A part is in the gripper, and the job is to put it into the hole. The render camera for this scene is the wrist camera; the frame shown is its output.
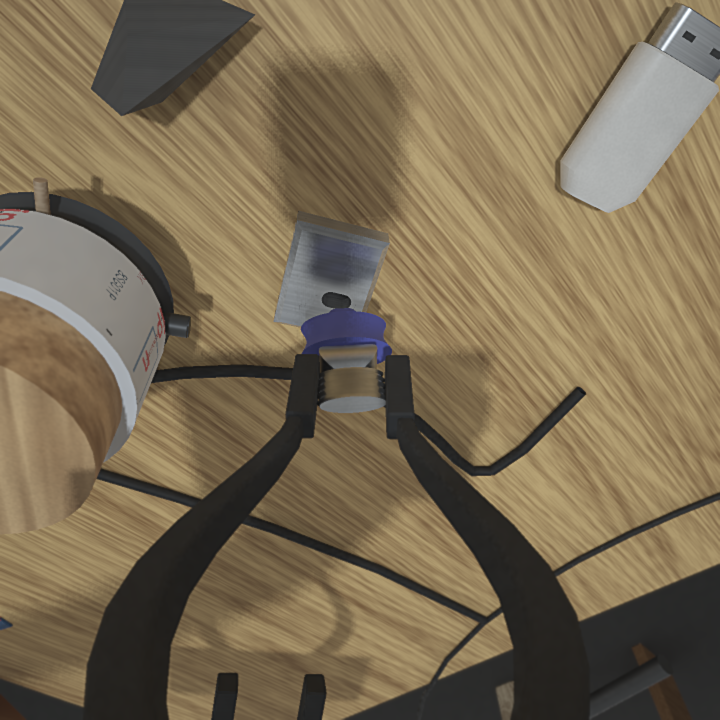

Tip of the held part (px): x=342, y=315
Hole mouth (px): x=336, y=301
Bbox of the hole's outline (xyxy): [321, 291, 351, 310]
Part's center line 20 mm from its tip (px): x=347, y=356
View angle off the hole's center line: 31°
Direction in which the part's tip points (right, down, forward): [-0.10, -0.60, 0.79]
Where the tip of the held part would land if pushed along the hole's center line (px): x=341, y=296
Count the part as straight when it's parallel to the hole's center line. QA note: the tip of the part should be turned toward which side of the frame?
Right
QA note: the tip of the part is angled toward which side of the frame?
Left
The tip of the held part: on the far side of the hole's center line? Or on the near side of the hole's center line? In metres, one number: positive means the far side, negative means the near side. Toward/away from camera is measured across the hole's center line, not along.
-0.002
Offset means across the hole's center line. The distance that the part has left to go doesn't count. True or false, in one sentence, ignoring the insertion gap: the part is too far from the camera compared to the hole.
False, it is not too far from the camera.
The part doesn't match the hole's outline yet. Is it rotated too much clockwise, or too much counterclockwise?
It's rotated too much counterclockwise.
